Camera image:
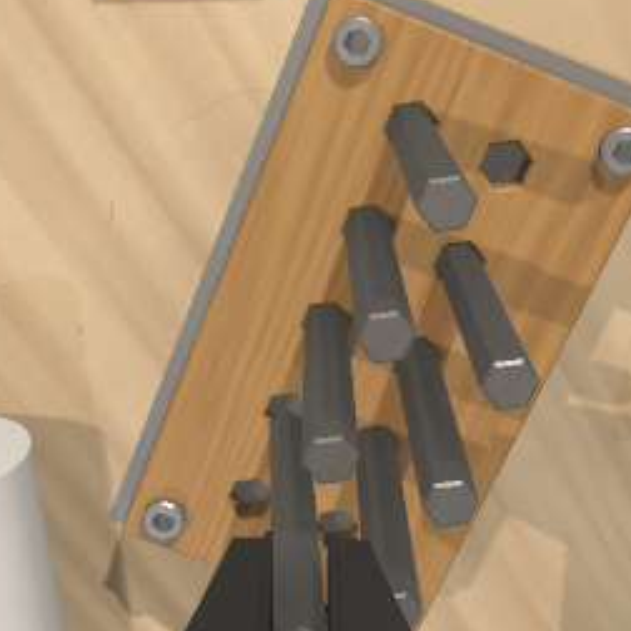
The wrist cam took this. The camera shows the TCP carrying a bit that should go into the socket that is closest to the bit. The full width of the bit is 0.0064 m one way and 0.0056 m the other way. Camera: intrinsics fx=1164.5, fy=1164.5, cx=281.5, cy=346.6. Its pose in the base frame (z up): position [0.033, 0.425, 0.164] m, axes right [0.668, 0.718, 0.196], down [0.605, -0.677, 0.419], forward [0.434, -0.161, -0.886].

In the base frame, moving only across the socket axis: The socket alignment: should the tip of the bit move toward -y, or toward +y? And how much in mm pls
-y, 0.9 mm
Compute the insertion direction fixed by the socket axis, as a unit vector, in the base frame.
[0.21, 0.10, -0.97]
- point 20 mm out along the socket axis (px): (284, 474)
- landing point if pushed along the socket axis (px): (289, 409)
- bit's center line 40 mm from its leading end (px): (297, 582)
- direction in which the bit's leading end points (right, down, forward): [-0.02, -0.36, 0.93]
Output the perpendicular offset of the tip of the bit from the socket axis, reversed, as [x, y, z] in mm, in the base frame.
[0.4, -0.9, 0.0]
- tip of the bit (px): (288, 430)
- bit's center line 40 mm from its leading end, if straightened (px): (282, 576)
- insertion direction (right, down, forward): [0.02, -0.35, 0.94]
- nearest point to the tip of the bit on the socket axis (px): (286, 436)
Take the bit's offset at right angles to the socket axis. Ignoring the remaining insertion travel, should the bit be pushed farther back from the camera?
Yes.
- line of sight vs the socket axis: 24°
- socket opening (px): (287, 414)
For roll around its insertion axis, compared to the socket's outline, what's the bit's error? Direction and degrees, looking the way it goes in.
Counterclockwise 21°
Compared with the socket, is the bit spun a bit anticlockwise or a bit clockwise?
anticlockwise
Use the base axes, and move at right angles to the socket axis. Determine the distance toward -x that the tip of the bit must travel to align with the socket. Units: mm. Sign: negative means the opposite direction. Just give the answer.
-0.4
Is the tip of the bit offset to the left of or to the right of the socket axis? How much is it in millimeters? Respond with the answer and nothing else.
right, 0.3 mm
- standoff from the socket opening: 7.6 mm
